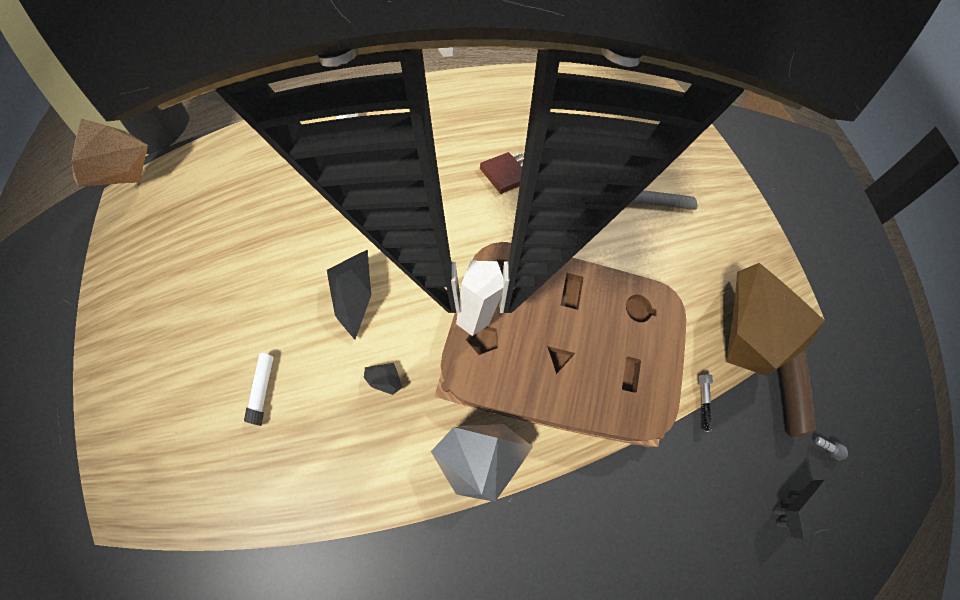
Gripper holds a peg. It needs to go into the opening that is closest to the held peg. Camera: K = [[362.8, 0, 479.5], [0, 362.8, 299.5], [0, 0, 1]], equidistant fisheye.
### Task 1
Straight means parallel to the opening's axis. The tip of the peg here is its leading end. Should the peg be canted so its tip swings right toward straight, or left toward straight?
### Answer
Right

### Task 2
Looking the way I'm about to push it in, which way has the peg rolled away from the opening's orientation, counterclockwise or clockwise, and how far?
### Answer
Counterclockwise, 15°.

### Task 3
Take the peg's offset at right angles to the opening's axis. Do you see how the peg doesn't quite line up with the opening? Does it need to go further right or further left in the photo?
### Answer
It needs to go further right.

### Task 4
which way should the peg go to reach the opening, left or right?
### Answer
right

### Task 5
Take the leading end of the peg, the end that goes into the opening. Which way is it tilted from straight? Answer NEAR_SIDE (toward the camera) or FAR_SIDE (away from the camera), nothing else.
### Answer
FAR_SIDE

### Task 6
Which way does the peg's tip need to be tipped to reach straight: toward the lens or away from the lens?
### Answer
Toward the lens, by 2°.

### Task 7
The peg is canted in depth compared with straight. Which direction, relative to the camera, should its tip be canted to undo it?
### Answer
Toward the camera

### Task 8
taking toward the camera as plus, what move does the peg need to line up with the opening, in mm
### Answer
+6.3 mm

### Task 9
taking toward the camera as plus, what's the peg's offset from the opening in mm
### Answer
-6.3 mm
